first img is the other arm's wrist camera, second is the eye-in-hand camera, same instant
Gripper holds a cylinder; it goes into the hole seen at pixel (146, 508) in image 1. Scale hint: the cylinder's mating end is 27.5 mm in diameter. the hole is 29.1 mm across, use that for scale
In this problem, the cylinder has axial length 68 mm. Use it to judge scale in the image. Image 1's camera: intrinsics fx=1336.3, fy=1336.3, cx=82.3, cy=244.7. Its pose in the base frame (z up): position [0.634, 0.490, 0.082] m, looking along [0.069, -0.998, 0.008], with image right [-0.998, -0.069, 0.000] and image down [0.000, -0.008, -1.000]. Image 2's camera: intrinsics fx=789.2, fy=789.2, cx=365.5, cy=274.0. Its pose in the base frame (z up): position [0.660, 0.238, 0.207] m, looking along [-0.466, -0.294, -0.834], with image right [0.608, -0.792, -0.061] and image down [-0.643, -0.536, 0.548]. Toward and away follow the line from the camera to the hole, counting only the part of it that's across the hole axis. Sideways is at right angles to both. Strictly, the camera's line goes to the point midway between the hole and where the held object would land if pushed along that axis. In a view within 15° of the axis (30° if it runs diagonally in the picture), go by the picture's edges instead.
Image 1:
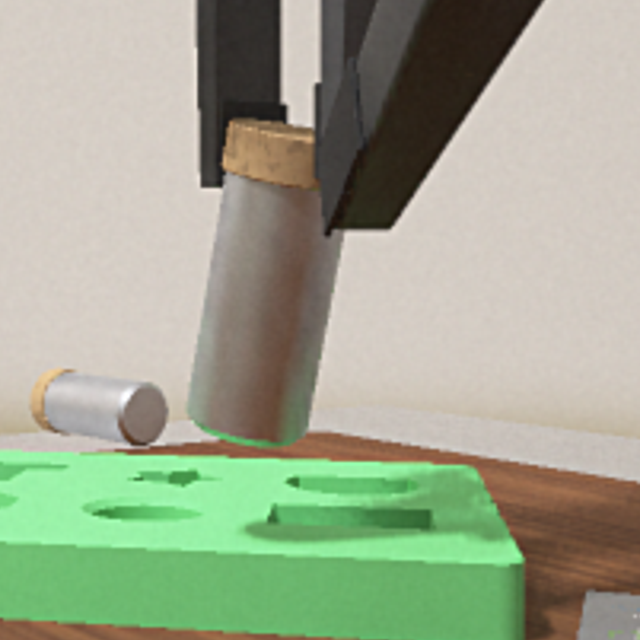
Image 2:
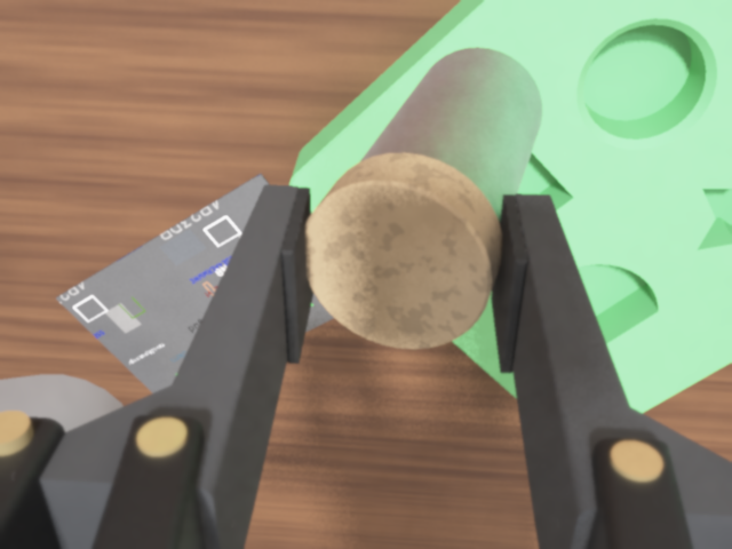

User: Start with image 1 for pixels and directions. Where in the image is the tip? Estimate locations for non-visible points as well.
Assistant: (244, 427)
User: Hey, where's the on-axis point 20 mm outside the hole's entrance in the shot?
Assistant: (146, 428)
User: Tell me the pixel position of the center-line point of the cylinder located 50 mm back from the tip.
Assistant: (283, 211)
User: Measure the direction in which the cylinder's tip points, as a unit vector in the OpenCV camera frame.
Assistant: [-0.15, 0.97, 0.19]
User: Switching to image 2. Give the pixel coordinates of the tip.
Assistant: (479, 107)
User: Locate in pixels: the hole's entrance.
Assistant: (646, 87)
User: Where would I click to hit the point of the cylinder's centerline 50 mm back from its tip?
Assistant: (421, 216)
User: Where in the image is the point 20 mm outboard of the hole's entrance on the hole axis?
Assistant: (667, 118)
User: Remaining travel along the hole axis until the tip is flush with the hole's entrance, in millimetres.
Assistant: 25.0 mm
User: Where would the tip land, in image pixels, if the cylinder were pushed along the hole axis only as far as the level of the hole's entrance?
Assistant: (473, 69)
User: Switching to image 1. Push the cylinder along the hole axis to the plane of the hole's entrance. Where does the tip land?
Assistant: (244, 539)
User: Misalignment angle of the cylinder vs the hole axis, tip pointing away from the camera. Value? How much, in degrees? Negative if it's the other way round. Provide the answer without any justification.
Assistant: +11
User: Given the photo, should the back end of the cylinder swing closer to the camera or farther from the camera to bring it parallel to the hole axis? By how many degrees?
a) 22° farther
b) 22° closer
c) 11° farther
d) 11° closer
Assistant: c
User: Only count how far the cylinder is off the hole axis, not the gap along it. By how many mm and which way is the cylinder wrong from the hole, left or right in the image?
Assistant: 23.2 mm right
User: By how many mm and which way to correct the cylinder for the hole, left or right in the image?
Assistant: 23.2 mm left
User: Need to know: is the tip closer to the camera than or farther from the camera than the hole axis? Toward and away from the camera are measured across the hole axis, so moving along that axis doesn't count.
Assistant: closer
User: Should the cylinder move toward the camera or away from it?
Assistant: away
